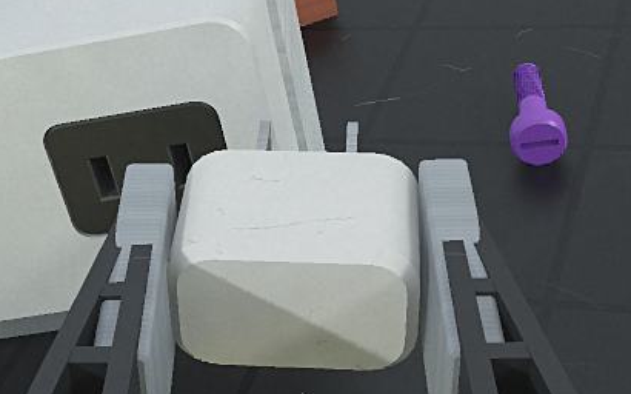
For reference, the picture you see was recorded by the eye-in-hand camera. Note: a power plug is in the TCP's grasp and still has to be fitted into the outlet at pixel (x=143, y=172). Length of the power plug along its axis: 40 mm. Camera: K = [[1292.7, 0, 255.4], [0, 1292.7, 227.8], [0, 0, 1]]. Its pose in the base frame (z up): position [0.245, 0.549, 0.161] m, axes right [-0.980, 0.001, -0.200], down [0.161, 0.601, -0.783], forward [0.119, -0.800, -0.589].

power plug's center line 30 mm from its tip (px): [296, 266]
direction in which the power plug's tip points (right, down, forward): [0.09, -0.61, 0.79]
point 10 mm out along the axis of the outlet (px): [137, 210]
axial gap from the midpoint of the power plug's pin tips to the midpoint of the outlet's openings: 5 mm
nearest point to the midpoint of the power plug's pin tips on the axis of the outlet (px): [140, 192]
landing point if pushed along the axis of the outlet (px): [308, 118]
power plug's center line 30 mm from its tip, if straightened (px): [314, 265]
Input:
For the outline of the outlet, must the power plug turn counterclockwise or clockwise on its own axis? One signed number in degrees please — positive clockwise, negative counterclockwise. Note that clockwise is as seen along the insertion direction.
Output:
-9.9
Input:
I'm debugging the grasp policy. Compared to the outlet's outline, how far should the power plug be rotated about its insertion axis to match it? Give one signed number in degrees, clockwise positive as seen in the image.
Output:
-9.9°
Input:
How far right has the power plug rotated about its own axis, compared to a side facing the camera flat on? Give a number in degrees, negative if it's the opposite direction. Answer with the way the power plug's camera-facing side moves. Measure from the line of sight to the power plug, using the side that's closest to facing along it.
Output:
-5.0
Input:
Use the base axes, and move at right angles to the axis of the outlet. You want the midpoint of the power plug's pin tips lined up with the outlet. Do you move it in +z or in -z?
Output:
-z
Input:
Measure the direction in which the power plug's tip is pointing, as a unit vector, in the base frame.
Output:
[-0.09, -1.00, -0.01]
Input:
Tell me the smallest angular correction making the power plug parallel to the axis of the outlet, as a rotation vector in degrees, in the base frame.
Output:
[0, 0, 4]
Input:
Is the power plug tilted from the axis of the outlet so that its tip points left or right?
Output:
right
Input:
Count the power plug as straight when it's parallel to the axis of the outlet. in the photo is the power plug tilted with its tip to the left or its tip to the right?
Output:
right
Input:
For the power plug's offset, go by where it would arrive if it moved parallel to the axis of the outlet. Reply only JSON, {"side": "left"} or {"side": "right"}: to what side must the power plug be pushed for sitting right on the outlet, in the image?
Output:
{"side": "left"}
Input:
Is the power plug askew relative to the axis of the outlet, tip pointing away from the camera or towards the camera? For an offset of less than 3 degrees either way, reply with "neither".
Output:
neither
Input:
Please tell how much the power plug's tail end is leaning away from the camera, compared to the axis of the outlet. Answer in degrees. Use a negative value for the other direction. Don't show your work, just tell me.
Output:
0.8
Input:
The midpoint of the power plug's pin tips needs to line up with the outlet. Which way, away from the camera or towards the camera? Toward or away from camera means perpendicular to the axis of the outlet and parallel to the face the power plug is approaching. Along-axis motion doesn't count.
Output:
away
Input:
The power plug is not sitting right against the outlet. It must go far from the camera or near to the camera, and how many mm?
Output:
Far from the camera, by 12 mm.
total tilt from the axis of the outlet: 4.4 degrees
